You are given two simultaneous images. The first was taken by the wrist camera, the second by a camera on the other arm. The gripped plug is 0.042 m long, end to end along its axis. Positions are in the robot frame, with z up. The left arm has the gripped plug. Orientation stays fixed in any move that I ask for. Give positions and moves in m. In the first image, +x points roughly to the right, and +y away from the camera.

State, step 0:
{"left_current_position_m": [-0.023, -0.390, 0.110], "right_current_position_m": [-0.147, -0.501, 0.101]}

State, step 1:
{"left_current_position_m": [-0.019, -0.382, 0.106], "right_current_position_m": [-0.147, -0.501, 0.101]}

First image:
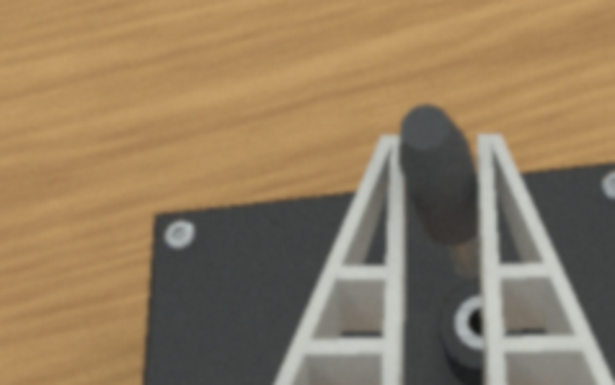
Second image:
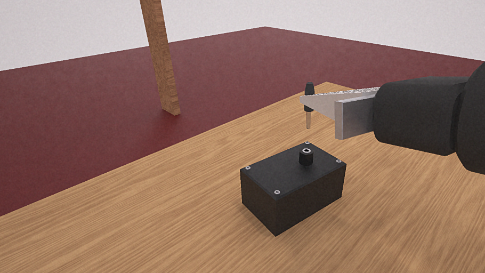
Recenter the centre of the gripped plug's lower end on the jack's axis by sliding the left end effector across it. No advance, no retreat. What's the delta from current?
[0.000, 0.000, 0.000]
